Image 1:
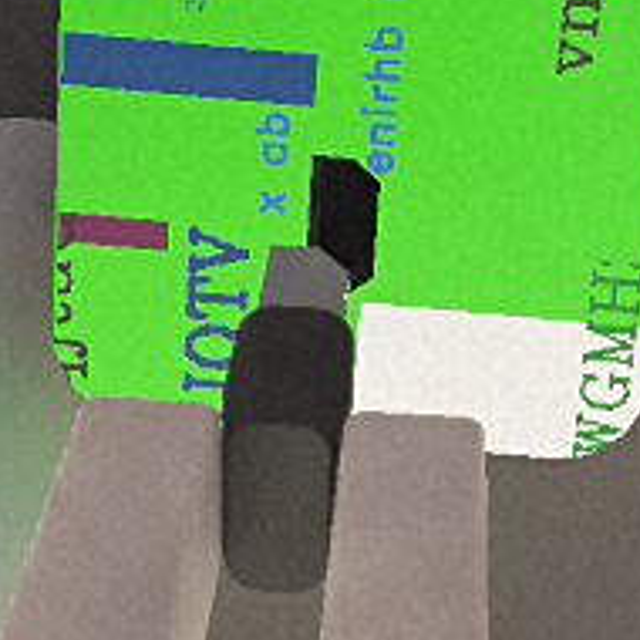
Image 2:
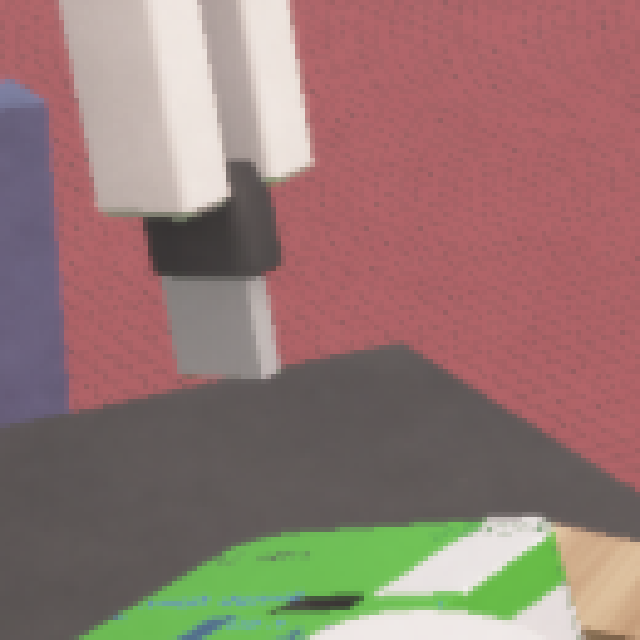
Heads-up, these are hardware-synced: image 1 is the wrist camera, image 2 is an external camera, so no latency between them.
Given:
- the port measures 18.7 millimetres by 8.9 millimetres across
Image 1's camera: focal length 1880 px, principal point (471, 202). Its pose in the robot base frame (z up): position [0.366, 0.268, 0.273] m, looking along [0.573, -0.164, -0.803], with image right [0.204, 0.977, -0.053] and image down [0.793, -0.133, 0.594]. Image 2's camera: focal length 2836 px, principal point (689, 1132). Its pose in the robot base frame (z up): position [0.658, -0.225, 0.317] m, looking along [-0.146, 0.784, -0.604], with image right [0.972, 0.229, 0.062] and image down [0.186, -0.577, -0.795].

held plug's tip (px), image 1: (307, 321)
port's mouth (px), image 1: (342, 227)
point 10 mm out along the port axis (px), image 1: (334, 253)
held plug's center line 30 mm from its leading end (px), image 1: (282, 481)
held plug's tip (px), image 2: (234, 371)
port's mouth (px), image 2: (320, 603)
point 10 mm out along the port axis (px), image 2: (304, 550)
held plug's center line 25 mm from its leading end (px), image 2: (209, 223)
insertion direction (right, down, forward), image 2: [0.23, 0.86, 0.45]
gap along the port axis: 42.4 mm
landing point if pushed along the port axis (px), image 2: (305, 604)
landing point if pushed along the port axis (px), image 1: (344, 200)
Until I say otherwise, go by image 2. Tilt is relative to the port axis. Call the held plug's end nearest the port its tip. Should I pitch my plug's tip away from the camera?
No.
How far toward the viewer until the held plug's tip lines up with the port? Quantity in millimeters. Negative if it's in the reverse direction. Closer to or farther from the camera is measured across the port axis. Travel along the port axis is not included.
2.4
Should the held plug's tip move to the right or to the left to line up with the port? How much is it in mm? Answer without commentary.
right, 2.7 mm
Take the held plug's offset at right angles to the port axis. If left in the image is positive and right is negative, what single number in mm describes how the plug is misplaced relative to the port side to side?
+2.7 mm
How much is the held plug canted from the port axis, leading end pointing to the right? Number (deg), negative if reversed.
-7
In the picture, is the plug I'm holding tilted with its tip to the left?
Yes
